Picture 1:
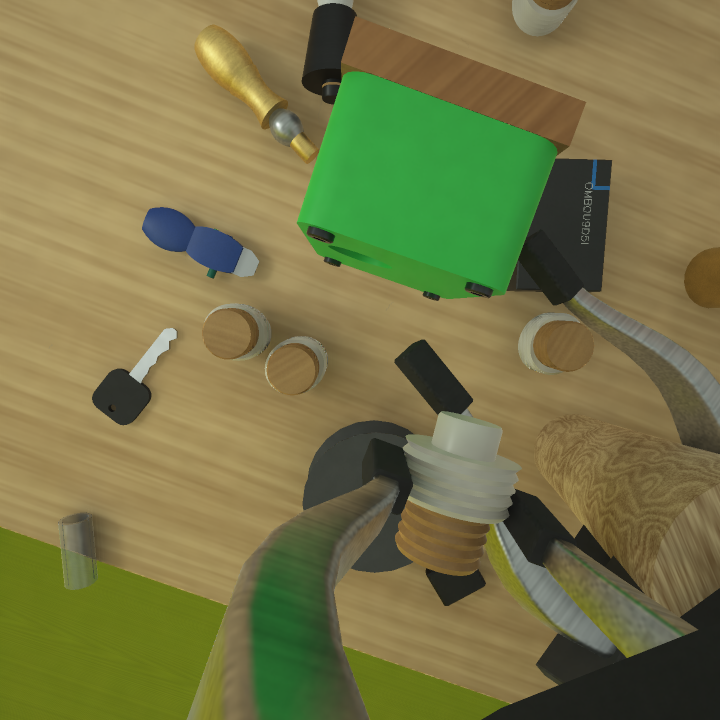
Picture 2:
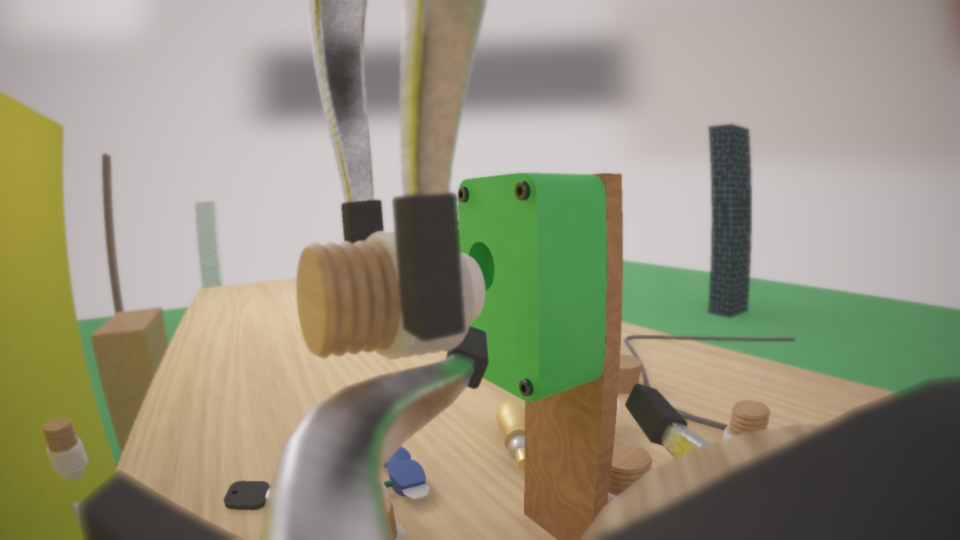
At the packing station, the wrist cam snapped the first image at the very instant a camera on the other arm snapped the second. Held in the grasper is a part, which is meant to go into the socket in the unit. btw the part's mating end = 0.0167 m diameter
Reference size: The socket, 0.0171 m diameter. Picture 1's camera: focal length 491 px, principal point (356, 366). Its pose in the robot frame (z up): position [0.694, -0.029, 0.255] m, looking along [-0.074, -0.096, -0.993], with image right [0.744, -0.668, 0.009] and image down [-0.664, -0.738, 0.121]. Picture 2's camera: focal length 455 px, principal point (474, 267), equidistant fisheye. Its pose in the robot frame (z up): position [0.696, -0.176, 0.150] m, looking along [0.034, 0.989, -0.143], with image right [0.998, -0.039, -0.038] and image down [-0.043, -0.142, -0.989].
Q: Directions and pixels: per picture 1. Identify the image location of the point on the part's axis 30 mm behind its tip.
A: (442, 529)
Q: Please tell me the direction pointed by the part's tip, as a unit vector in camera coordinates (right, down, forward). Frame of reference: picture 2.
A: [0.81, -0.04, 0.59]
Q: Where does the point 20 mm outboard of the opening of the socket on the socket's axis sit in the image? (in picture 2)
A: (428, 273)
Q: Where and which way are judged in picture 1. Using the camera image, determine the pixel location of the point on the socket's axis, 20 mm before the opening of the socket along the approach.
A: (335, 331)
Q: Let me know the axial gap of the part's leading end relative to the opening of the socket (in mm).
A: 30.1 mm
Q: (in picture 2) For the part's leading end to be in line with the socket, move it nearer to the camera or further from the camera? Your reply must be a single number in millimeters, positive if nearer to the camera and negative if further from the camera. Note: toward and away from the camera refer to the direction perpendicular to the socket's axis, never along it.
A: -40.4
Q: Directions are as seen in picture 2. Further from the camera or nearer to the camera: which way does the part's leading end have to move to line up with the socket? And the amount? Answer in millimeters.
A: Further, 40.4 mm
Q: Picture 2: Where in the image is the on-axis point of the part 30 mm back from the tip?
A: (342, 298)
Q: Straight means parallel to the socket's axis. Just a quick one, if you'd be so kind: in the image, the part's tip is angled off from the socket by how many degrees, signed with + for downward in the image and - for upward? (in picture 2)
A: +3°
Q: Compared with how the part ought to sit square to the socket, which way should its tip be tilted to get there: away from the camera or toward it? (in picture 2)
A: Toward it
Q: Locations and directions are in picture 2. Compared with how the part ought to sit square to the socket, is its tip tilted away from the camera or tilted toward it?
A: Away from the camera
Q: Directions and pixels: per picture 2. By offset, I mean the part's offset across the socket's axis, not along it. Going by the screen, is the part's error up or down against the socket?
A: The error is down on the screen.
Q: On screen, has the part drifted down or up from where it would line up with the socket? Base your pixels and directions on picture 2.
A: Down
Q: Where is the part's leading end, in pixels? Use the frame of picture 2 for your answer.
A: (464, 288)
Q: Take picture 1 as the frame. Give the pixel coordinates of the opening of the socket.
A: (360, 257)
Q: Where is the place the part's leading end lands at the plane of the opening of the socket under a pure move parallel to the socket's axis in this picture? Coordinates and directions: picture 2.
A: (560, 273)
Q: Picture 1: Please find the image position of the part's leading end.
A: (470, 419)
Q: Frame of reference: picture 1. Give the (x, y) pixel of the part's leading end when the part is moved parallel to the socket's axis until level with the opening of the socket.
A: (512, 309)
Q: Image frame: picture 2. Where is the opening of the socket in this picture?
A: (480, 266)
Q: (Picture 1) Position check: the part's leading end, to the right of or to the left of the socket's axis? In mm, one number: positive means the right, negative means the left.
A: 40.6
